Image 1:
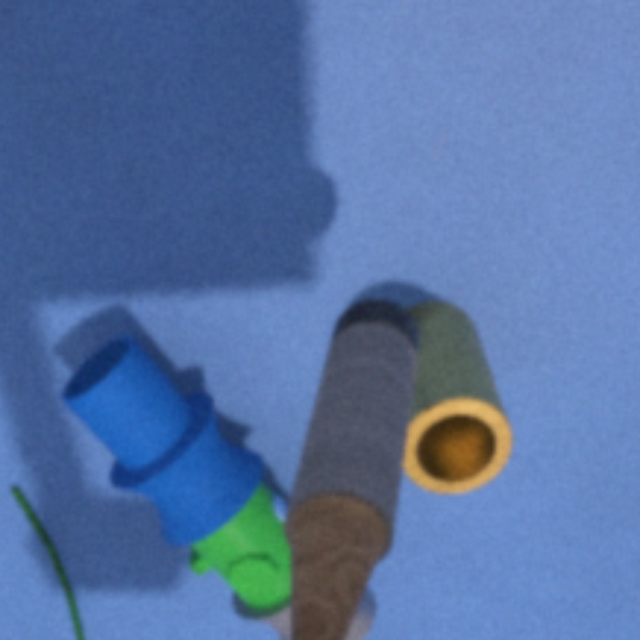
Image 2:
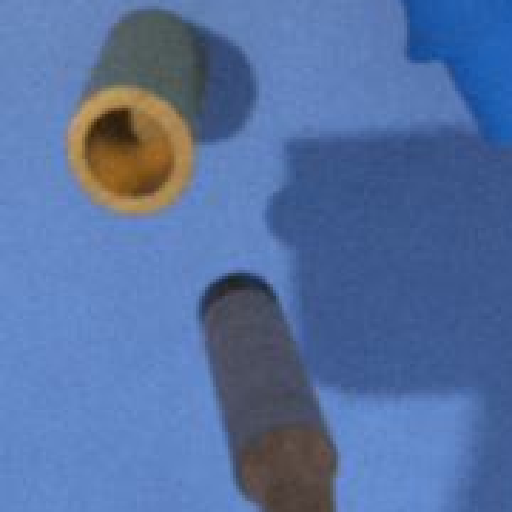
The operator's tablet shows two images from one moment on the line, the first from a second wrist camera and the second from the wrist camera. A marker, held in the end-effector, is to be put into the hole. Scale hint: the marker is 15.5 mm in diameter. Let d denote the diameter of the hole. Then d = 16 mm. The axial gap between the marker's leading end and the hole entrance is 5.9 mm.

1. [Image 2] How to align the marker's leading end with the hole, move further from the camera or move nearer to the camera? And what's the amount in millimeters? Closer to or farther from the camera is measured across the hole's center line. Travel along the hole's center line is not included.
nearer, 22.4 mm
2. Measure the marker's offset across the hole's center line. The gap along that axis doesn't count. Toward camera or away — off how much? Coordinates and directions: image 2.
22.4 mm away from the camera.
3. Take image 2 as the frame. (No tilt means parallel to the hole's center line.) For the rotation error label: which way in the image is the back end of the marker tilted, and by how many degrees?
Right, 9°
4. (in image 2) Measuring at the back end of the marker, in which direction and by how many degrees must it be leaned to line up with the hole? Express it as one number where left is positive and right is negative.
+9°
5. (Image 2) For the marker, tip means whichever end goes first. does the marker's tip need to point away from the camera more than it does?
no
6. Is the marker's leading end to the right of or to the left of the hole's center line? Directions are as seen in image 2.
right
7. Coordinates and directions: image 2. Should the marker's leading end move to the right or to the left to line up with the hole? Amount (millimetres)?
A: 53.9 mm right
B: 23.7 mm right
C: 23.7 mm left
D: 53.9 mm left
C
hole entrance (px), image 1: (456, 449)
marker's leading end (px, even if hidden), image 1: (376, 336)
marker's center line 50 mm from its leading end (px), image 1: (340, 520)
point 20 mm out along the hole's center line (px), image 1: (471, 507)
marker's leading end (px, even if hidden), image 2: (237, 308)
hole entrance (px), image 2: (129, 154)
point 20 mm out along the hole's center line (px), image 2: (114, 205)
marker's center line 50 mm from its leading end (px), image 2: (283, 457)
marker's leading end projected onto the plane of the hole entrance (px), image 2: (238, 292)
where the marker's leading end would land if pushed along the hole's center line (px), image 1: (373, 321)
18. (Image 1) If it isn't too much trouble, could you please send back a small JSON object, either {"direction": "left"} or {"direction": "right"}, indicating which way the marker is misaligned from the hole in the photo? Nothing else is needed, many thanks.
{"direction": "left"}
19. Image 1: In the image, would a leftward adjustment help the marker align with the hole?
No
